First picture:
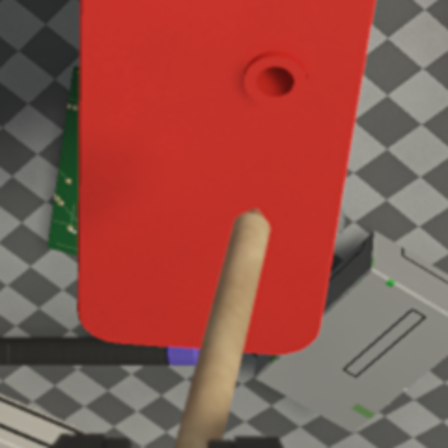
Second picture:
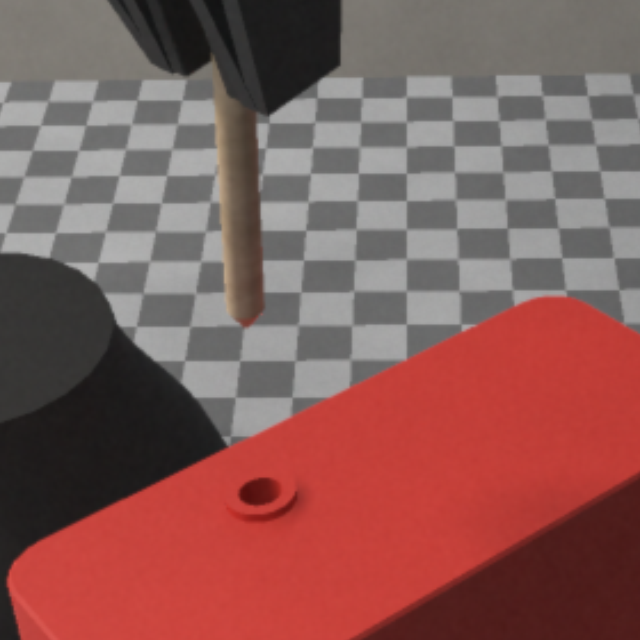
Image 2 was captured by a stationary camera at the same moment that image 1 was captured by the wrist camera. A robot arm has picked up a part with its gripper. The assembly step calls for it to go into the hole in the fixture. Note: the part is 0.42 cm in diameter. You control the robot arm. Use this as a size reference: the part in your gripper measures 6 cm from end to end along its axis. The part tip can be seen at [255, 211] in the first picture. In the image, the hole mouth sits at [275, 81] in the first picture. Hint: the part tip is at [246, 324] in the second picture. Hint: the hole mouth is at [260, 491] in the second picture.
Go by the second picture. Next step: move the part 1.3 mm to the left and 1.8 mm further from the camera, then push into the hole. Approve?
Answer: Not yet. Tilt the part's back end 5° to the left and 8° further from the camera, pivoting on its leading end. Then make that move, and guide it straight in.
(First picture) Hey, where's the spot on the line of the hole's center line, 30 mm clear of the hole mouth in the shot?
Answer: [274, 249]
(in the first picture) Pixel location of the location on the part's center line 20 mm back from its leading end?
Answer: [220, 351]
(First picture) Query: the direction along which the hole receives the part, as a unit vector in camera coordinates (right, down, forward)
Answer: [0.02, -0.50, 0.86]
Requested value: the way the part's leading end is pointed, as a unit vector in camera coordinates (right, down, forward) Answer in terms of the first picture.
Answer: [0.18, -0.49, 0.85]
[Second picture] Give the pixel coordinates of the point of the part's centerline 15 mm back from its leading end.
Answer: [240, 214]
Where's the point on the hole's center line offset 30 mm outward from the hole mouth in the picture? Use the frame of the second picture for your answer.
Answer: [225, 271]
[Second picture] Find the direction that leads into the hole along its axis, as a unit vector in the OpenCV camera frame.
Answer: [0.10, 0.89, 0.45]
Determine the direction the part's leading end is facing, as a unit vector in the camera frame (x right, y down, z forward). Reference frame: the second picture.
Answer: [0.00, 0.83, 0.56]
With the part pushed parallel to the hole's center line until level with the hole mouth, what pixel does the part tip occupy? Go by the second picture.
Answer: [273, 499]
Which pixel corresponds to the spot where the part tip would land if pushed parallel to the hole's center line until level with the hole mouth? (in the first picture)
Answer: [258, 82]
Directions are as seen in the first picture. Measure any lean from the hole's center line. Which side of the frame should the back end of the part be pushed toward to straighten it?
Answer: Right
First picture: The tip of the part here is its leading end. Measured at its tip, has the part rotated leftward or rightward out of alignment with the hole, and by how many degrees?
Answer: Rightward, 9°
